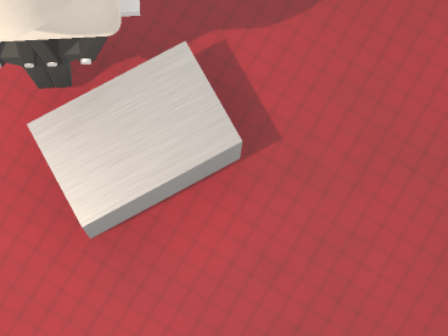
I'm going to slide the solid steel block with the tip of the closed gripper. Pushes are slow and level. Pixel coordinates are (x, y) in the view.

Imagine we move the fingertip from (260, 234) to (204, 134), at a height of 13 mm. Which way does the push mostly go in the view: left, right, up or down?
up

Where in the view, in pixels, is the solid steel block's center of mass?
(136, 141)

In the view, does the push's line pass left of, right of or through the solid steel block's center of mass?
Right of it

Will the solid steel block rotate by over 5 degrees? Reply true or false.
true
